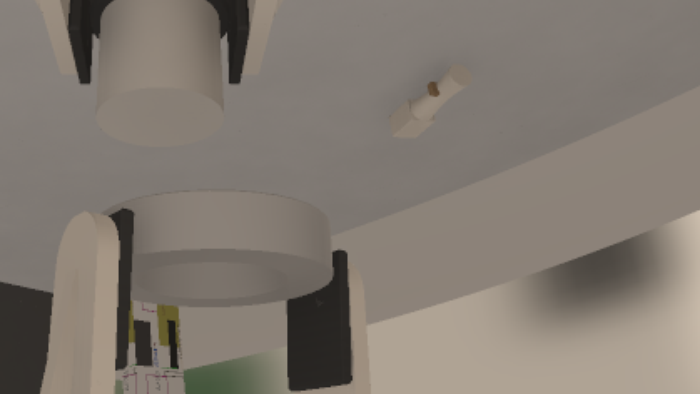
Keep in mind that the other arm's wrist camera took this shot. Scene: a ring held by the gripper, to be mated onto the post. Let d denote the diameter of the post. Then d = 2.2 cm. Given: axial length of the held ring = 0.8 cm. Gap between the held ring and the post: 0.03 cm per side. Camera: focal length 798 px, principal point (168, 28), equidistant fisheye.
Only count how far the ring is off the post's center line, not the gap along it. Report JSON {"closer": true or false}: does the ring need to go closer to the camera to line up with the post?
{"closer": false}

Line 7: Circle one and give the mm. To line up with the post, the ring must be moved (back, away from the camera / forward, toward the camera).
Back, away from the camera, 7.1 mm

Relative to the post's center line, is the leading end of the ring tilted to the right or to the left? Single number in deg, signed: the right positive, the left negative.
1

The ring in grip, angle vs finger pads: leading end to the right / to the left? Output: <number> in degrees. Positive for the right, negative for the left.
0

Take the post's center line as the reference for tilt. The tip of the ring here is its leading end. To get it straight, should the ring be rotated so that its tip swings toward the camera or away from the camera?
Away from the camera

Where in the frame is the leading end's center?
(211, 229)

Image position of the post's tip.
(160, 119)

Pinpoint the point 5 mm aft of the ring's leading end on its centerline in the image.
(211, 261)

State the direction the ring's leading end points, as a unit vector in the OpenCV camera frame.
[0.02, -0.85, 0.53]

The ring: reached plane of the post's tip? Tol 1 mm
No

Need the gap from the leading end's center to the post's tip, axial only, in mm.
22.9

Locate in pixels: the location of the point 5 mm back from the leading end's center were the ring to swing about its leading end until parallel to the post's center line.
(212, 261)

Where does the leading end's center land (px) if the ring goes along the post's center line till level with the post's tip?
(206, 98)

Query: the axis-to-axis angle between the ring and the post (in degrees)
3
